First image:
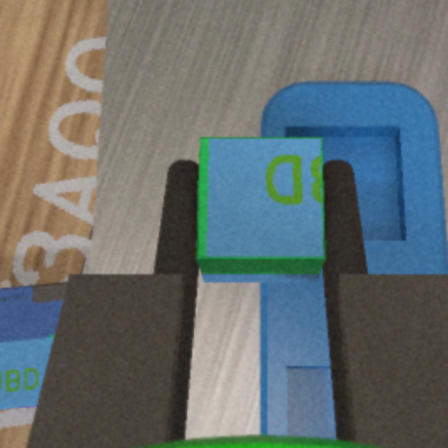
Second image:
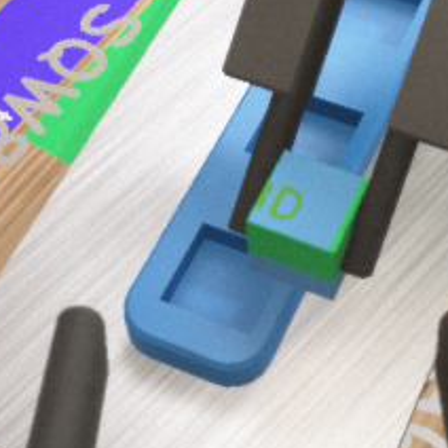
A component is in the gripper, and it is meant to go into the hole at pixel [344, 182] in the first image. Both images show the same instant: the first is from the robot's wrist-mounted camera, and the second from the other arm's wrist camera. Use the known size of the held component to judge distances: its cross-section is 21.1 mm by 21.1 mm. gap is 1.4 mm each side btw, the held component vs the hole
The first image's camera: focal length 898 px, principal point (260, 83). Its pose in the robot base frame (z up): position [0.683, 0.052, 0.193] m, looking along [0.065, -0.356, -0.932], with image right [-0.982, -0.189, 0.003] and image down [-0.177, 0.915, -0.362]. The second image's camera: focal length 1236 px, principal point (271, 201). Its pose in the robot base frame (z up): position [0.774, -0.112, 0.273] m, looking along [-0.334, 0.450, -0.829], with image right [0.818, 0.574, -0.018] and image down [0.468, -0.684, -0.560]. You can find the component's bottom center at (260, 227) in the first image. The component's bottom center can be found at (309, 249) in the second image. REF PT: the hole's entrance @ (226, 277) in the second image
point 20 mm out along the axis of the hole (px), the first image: (354, 153)
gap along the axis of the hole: 7 mm
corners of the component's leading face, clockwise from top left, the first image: (206, 173), (314, 173), (317, 283), (204, 283)
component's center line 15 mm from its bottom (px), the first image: (260, 206)
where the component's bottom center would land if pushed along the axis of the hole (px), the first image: (260, 235)
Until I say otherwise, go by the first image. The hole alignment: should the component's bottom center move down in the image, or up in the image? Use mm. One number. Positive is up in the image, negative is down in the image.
11
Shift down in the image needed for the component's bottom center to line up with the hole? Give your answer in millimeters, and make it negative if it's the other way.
-11
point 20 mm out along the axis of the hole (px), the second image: (221, 232)
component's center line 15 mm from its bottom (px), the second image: (309, 216)
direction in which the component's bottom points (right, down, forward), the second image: [0.03, 0.54, 0.84]
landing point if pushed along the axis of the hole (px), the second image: (308, 265)
